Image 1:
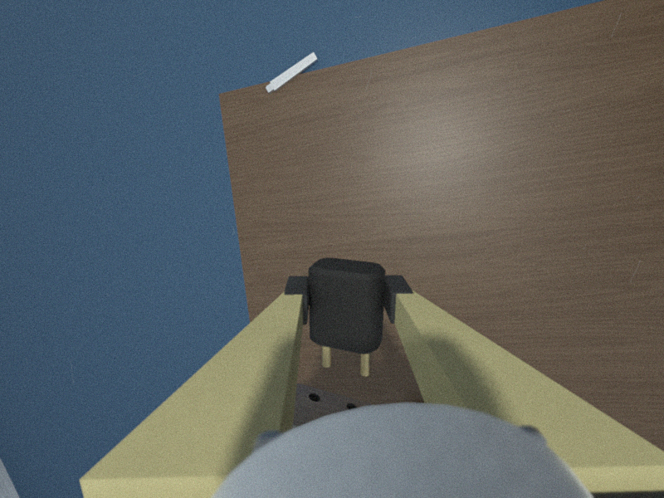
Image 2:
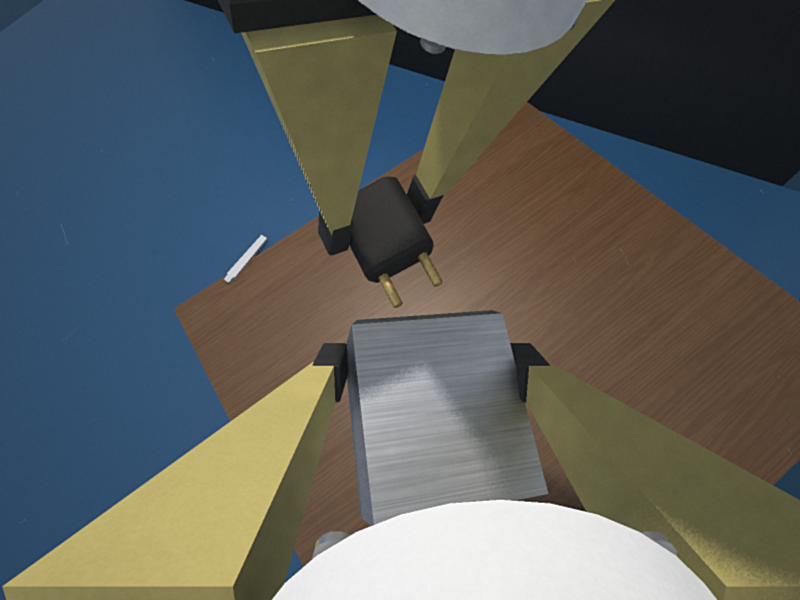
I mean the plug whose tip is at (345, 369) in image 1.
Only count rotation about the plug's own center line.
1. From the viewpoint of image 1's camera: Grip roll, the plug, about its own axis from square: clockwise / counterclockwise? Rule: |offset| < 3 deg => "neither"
Clockwise
